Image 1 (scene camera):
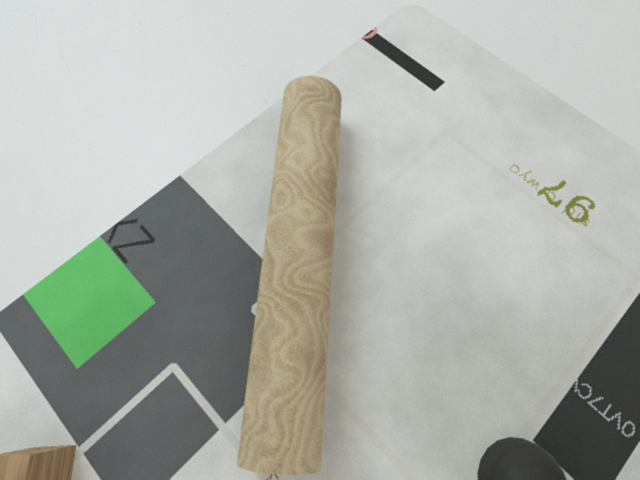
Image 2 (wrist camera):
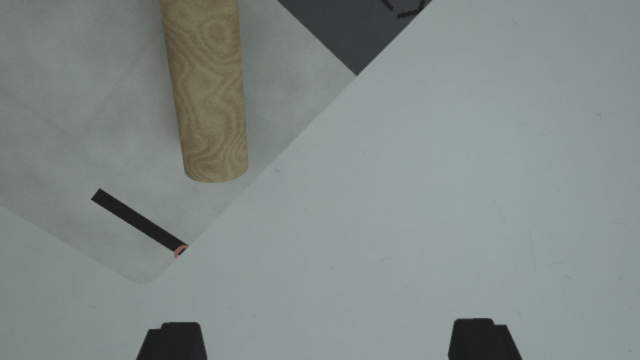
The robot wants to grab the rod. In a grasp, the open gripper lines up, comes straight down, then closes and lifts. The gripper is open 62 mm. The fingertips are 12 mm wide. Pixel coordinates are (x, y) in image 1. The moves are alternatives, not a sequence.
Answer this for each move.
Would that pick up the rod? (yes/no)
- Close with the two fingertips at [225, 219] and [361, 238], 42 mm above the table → no
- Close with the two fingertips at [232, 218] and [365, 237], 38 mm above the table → no
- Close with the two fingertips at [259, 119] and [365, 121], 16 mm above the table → yes
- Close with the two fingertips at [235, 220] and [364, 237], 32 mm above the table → no
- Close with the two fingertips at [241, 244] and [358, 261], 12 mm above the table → yes
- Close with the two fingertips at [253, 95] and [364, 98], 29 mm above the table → no
